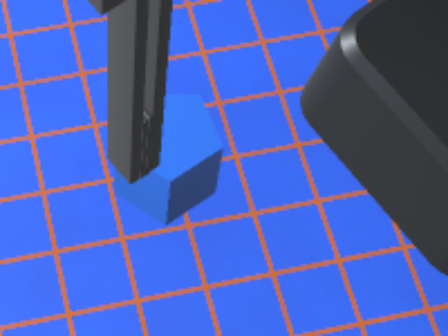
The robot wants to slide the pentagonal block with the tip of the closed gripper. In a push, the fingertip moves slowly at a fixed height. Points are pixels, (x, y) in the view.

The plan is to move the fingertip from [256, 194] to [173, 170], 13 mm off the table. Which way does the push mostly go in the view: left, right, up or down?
left

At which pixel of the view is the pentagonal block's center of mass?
[166, 156]

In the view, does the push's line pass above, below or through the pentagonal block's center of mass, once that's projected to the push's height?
Through it

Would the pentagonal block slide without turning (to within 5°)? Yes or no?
Yes
